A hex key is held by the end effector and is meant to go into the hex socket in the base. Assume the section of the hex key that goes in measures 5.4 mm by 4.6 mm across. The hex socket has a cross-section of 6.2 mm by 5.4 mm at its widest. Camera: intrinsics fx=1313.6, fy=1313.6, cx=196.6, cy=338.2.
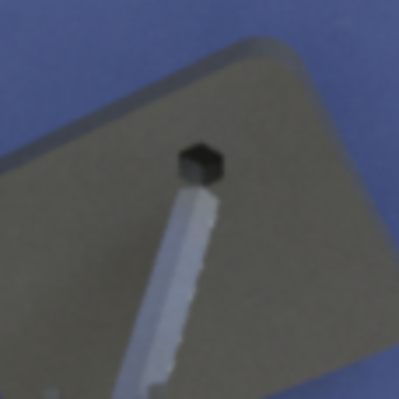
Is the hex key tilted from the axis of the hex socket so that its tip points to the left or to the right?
Right

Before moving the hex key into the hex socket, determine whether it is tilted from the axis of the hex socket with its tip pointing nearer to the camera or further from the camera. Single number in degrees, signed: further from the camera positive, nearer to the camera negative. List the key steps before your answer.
If it were straight, the hex key would be seen about 26° from end-on
It's seen about 40° from end-on
Its back end leans 40 - 26 = 14° further from the camera, so its tip points nearer to the camera
=> -14

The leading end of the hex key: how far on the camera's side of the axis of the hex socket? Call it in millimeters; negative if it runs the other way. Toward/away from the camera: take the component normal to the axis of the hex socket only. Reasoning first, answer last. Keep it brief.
Tip at (197, 202), hex socket at (200, 165)
Gap along the axis ≈ 5.5 mm
Pushed straight in, it lands at (201, 182)
Its miss has a component of 15.8 px further from the camera
Scale that way ≈ 7.77 px/mm
Offset = 15.8 / 7.77 = 2.0 mm
=> -2.0

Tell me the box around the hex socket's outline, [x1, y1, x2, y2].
[177, 142, 223, 188]

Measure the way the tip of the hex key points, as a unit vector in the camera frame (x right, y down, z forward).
[0.19, -0.69, 0.70]
